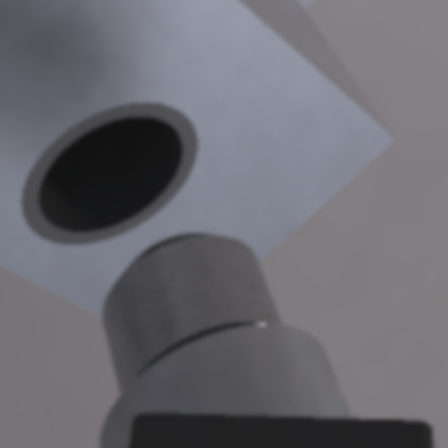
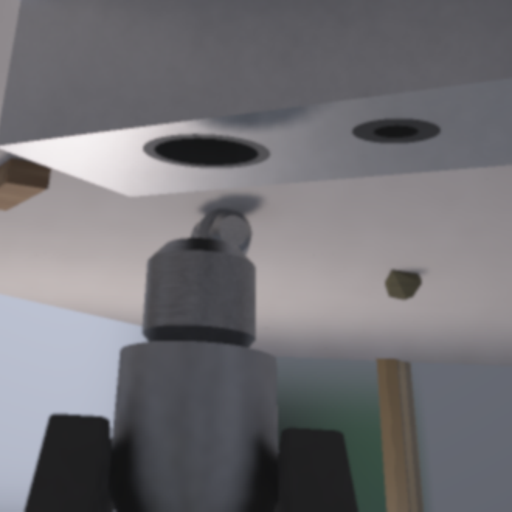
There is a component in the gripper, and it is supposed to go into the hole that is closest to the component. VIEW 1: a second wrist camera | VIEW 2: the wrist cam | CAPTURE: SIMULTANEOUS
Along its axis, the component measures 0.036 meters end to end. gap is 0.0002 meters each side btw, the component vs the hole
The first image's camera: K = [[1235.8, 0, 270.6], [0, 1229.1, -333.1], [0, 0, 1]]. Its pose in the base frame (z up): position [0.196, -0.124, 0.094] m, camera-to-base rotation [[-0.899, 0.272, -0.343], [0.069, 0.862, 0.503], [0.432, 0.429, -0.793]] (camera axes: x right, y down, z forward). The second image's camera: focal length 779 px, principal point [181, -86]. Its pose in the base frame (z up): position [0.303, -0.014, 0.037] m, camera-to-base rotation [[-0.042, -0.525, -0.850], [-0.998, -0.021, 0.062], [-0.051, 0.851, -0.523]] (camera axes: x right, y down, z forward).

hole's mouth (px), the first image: [112, 174]
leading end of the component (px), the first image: [175, 272]
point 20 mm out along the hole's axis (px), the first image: [182, 334]
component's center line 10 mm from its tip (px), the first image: [204, 365]
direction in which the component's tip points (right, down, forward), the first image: [-0.33, -0.46, 0.83]
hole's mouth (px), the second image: [206, 152]
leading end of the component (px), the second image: [201, 248]
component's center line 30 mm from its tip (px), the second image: [192, 502]
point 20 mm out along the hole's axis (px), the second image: [201, 294]
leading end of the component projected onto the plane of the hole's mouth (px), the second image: [205, 155]
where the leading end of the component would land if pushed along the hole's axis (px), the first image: [128, 169]

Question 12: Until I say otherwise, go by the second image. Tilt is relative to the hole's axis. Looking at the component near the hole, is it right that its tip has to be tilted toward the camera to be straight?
Yes

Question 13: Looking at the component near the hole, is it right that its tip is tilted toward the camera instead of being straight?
No

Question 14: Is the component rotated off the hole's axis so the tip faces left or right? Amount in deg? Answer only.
right, 0.1°

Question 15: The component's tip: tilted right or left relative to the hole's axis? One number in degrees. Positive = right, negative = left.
+0.1

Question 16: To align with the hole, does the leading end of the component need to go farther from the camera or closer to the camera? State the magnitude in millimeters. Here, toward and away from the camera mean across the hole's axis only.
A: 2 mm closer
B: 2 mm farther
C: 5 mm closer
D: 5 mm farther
A

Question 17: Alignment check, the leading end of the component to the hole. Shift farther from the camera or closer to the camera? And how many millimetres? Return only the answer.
closer, 2 mm

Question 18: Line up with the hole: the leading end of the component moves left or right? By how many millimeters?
0 mm
